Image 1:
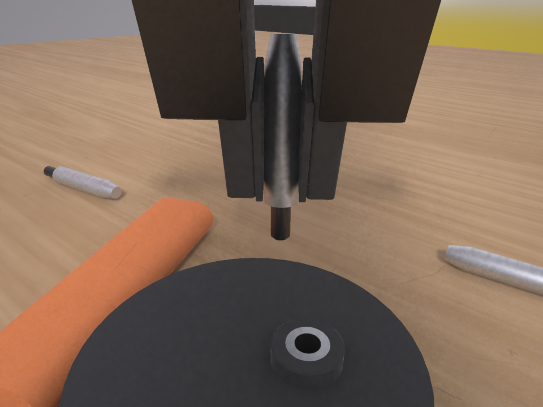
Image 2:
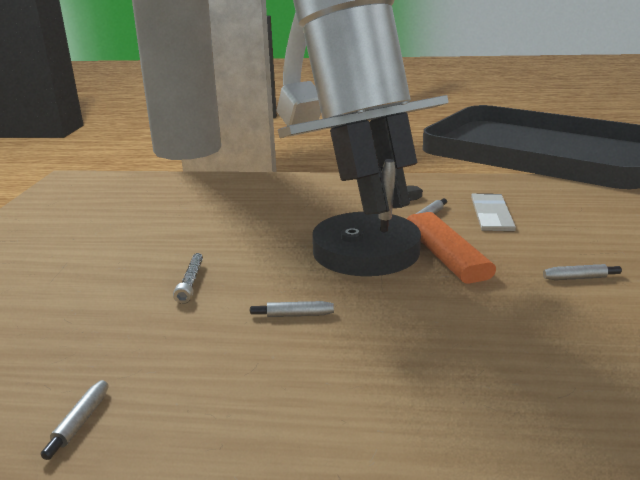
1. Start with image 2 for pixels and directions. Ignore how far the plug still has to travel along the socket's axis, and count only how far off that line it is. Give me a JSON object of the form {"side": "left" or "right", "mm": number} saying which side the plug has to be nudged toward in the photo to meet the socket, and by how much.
{"side": "left", "mm": 22.6}
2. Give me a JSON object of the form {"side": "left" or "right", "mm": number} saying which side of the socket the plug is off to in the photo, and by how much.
{"side": "right", "mm": 22.6}
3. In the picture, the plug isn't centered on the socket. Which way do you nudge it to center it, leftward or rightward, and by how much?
Leftward, 22.6 mm
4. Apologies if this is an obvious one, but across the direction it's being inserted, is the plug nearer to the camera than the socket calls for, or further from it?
nearer
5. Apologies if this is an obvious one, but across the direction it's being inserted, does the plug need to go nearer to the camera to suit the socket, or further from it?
further
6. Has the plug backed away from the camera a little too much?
No
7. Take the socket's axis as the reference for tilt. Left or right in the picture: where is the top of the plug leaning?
Right
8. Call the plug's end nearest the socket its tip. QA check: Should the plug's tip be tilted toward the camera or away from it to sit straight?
The tip should be tilted 4° toward the camera.
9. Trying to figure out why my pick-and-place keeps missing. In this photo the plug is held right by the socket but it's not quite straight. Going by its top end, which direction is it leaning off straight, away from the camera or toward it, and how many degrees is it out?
Toward the camera, 4°
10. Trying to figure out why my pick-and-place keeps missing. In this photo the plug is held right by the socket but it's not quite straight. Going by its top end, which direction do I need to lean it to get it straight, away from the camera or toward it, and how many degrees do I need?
Away from the camera, 4°
